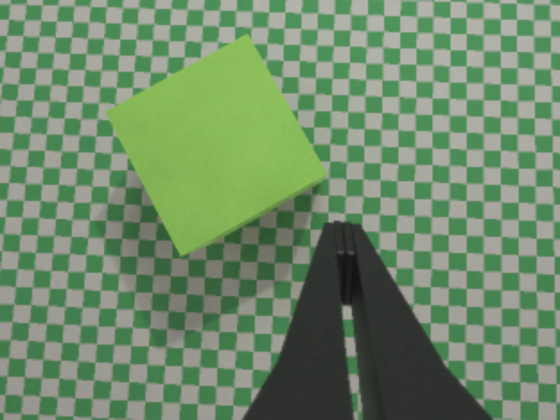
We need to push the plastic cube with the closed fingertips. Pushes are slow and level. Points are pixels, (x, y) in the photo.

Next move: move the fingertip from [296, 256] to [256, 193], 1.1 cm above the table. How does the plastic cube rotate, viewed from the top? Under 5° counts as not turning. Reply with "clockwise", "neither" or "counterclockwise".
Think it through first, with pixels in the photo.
In the photo, it goes mostly up.
The center of mass is at [226, 151]. Projected to the push's height, it's at [232, 155].
The push's line passes through the center of mass.
Pushing up, through the center of mass, slides it with almost no turn.
Answer: neither
